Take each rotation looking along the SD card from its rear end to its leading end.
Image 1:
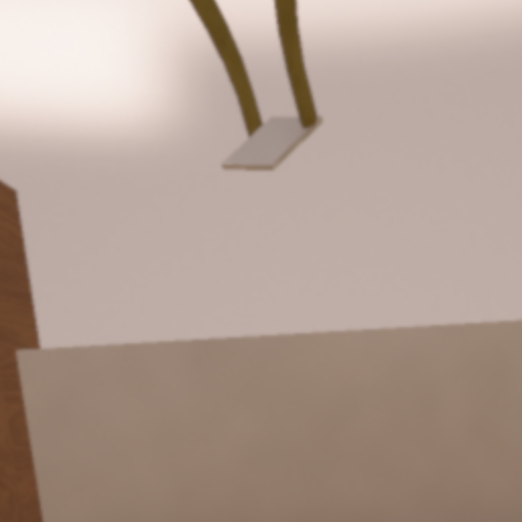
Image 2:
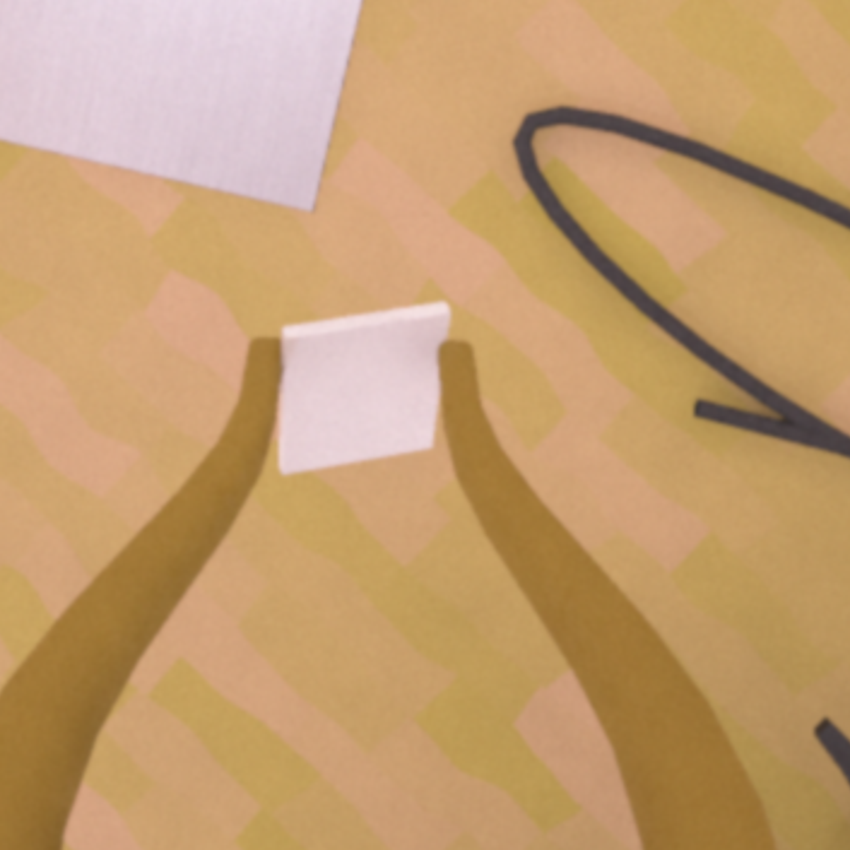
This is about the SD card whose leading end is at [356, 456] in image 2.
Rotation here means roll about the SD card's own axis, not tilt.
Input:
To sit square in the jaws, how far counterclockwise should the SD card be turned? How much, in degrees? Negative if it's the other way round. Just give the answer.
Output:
-15
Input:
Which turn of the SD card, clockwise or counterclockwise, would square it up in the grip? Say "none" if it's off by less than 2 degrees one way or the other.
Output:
clockwise
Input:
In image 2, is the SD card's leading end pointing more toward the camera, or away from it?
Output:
away
